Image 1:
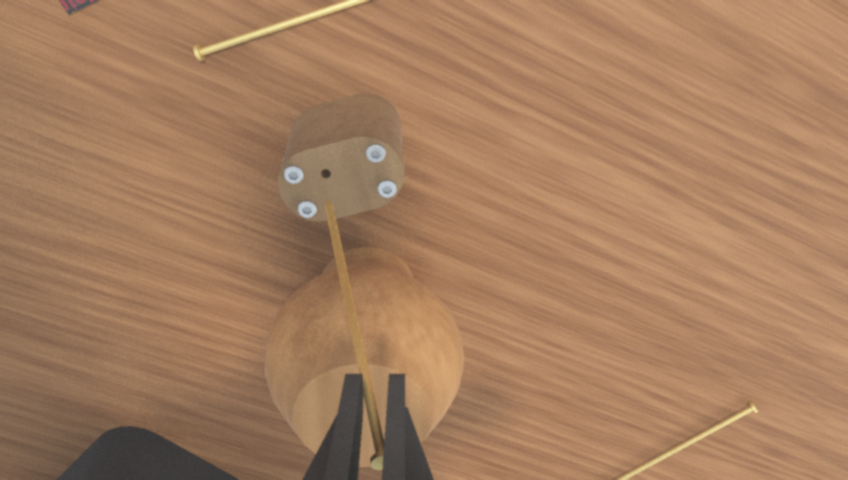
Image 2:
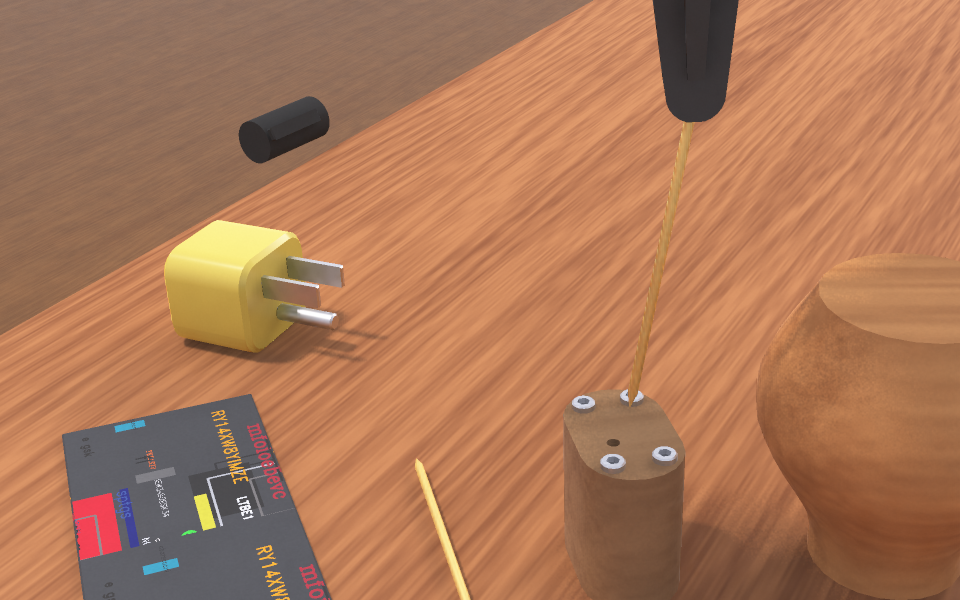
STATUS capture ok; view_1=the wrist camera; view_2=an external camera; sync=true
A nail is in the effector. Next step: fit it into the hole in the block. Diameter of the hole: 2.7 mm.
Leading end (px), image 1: (327, 199)
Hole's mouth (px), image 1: (325, 173)
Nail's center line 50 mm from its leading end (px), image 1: (359, 351)
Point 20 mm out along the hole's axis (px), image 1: (319, 211)
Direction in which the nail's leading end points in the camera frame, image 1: [-0.23, -0.65, 0.72]
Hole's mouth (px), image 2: (613, 442)
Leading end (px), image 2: (629, 406)
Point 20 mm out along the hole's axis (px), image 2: (614, 355)
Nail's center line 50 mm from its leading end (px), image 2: (681, 157)
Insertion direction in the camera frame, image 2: [0.04, 0.88, 0.47]
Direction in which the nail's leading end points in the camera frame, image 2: [-0.15, 0.94, 0.31]
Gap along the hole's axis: 8 mm
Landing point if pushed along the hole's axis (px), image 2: (629, 440)
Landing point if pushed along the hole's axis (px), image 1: (329, 184)
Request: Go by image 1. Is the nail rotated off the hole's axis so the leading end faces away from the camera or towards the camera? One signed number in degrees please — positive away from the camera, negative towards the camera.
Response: -8
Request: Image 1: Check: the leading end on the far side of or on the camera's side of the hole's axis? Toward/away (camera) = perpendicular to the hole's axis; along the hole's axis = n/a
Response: Far side
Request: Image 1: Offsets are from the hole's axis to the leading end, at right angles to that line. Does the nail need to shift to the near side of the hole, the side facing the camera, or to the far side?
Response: near
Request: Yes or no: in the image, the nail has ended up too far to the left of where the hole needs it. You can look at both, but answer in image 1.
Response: No
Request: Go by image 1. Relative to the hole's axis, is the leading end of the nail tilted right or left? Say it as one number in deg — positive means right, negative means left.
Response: -12
